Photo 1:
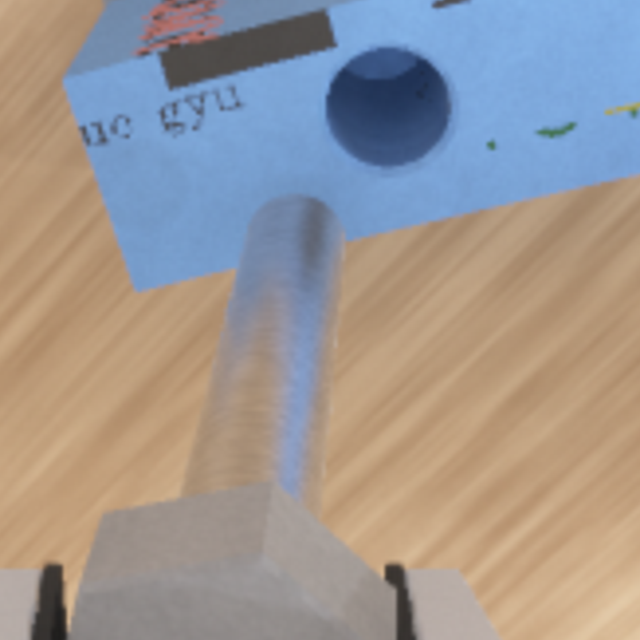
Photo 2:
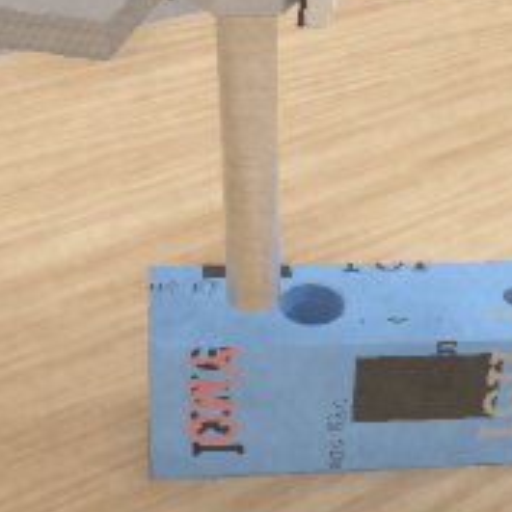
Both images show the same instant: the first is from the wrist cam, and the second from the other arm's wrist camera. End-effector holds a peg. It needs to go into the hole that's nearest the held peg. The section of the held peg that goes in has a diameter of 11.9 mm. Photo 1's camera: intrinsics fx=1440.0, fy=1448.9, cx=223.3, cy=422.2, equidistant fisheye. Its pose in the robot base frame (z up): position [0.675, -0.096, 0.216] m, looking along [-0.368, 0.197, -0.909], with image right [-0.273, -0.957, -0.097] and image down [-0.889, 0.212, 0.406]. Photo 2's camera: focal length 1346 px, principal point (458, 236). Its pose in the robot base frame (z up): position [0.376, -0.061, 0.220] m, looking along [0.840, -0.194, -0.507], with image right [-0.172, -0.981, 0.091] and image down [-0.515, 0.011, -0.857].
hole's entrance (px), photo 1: (388, 110)
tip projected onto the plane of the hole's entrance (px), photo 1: (297, 209)
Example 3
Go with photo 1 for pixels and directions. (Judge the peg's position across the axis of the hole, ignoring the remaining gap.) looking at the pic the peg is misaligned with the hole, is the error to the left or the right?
to the left
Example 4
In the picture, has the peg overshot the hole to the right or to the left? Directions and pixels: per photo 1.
It has overshot to the left.
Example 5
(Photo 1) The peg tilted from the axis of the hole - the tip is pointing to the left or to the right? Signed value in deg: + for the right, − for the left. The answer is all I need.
2
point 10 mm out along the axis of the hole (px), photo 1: (391, 136)
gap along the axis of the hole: 1.04 cm
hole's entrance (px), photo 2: (311, 301)
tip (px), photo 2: (253, 294)
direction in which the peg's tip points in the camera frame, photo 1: [0.11, -0.48, 0.87]
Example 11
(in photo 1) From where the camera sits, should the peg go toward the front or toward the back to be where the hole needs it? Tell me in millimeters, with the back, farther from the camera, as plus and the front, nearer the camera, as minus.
-12.7 mm
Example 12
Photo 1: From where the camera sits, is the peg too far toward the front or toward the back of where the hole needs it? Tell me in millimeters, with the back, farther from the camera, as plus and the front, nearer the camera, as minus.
+12.7 mm
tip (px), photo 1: (295, 241)
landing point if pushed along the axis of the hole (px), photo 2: (252, 329)
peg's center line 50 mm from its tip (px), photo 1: (258, 454)
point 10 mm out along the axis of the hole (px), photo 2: (313, 268)
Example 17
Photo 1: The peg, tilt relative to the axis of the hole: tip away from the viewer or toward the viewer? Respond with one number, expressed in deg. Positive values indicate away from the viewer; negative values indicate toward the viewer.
1
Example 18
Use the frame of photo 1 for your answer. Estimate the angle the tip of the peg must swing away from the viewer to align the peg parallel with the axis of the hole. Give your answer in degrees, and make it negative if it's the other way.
-1
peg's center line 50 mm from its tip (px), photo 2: (248, 100)
